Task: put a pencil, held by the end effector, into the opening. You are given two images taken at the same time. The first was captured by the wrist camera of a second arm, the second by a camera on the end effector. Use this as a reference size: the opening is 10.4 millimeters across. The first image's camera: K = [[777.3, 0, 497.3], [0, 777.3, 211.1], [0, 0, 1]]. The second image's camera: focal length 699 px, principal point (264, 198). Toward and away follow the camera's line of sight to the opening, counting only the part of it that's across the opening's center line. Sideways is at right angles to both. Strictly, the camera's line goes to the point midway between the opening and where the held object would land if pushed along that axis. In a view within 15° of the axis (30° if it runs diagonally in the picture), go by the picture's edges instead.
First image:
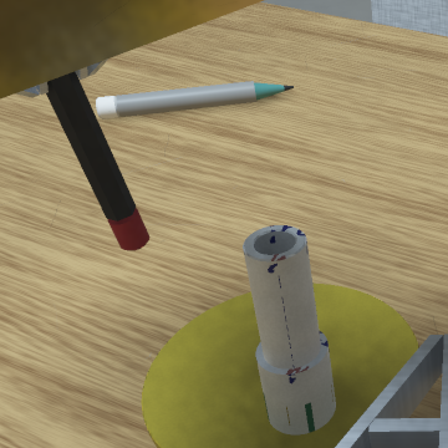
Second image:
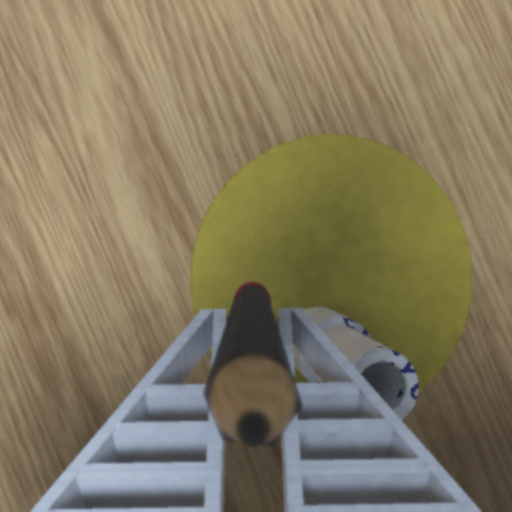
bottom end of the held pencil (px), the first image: (136, 244)
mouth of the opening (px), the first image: (274, 241)
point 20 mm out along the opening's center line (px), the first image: (263, 174)
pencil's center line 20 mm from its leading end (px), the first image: (105, 178)
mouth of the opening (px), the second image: (382, 387)
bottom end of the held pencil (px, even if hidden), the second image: (252, 298)
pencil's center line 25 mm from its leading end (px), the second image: (252, 310)
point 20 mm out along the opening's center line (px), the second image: (416, 412)
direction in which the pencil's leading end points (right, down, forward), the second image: [-0.02, 0.06, 1.00]
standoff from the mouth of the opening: 2.1 mm
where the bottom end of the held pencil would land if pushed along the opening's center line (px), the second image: (250, 297)
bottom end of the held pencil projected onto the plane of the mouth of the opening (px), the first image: (138, 251)
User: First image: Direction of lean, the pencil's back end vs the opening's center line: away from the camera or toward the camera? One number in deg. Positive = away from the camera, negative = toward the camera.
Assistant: -1
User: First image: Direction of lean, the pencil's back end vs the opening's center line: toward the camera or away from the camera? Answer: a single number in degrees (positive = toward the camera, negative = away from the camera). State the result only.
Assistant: 1
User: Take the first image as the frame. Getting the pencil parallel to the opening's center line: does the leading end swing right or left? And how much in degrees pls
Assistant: left, 7°
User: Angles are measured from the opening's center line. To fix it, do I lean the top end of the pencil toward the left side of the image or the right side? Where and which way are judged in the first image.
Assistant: Right side
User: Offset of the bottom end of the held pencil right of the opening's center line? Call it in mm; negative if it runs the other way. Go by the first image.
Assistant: -31.9
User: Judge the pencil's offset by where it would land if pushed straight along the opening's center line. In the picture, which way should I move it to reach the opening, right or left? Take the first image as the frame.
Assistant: right
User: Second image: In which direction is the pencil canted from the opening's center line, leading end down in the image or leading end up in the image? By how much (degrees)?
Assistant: down, 1°
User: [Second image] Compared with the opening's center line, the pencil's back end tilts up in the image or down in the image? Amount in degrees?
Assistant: up, 1°
